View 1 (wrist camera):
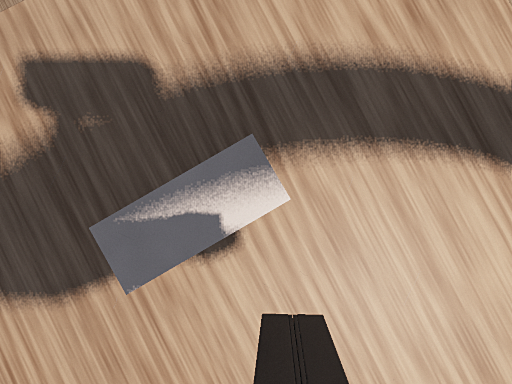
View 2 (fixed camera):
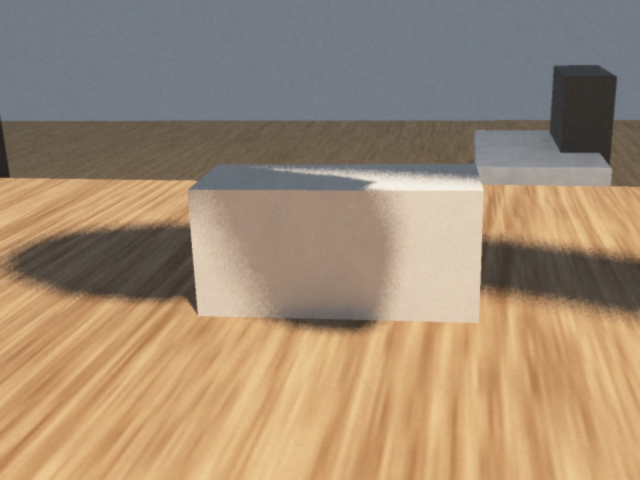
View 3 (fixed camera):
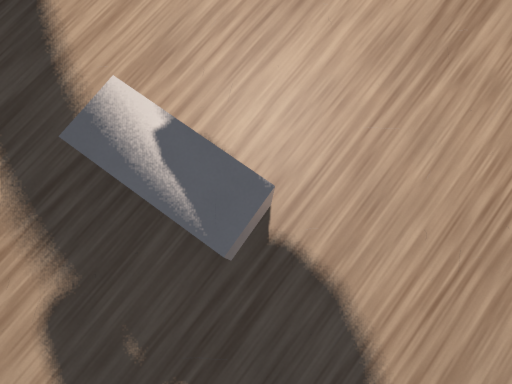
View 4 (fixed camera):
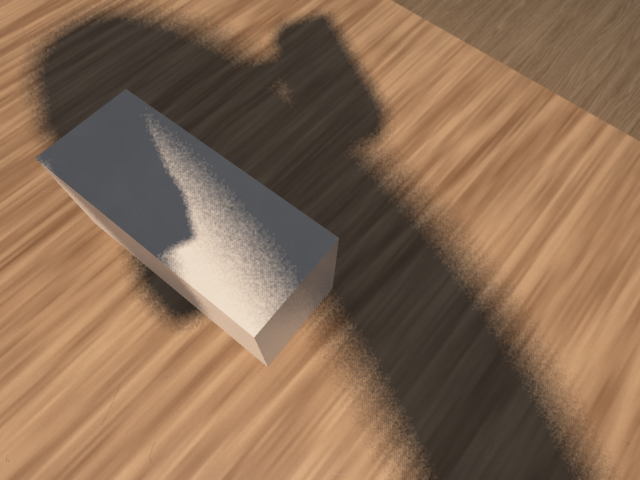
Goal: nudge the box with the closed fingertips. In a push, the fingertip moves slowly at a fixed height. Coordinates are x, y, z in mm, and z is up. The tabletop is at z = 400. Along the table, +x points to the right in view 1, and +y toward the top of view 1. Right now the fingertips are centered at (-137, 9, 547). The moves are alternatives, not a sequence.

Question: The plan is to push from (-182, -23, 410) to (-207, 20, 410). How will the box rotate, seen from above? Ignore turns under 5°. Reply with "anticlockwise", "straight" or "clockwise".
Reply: clockwise

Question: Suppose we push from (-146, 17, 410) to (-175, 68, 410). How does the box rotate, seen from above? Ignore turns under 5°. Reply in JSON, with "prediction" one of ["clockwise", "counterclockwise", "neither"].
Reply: {"prediction": "counterclockwise"}

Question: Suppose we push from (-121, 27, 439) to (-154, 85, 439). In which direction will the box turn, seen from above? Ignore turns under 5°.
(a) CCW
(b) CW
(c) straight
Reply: a

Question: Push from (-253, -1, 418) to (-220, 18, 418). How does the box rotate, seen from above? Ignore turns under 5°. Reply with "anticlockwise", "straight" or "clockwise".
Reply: straight

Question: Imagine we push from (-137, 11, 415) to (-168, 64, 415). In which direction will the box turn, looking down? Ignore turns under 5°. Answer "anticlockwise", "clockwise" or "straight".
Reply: anticlockwise

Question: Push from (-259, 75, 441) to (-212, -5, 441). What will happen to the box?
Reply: It slides, and turns counterclockwise by about 40° (seen from above).

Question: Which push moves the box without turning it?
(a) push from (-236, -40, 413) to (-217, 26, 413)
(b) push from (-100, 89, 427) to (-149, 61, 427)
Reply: (b)

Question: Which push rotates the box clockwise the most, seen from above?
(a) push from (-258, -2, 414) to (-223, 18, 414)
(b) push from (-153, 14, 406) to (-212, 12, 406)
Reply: (b)
